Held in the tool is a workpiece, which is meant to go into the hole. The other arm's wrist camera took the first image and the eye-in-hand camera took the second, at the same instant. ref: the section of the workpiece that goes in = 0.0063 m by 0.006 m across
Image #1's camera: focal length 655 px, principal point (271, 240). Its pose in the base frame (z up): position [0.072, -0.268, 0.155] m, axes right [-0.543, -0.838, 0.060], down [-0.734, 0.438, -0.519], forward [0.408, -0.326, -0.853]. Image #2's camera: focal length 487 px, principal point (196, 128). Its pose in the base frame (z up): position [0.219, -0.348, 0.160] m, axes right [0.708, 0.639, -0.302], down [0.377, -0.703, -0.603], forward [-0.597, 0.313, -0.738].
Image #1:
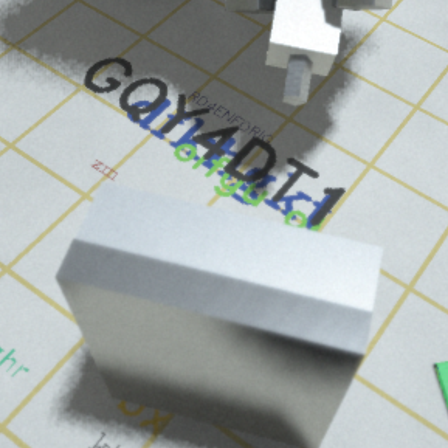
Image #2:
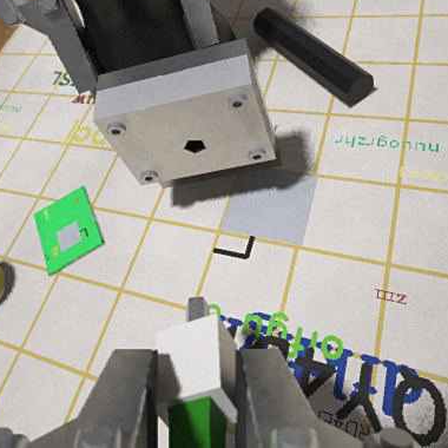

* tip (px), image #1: (293, 100)
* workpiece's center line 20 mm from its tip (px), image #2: (197, 373)
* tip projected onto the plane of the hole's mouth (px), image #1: (238, 280)
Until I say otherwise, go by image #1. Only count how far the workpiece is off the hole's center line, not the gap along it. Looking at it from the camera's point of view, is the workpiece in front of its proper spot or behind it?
behind
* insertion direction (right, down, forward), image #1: [-0.24, 0.82, -0.52]
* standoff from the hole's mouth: 0.051 m
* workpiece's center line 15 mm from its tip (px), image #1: (302, 44)
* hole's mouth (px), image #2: (195, 146)
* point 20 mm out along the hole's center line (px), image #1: (258, 196)
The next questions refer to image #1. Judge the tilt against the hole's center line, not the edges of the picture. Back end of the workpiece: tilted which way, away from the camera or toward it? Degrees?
Toward the camera, 20°
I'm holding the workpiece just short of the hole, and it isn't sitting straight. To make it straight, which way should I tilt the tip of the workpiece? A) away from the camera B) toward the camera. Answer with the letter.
B
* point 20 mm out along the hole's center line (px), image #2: (196, 198)
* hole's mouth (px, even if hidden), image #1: (233, 275)
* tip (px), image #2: (197, 303)
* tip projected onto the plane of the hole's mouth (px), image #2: (193, 149)
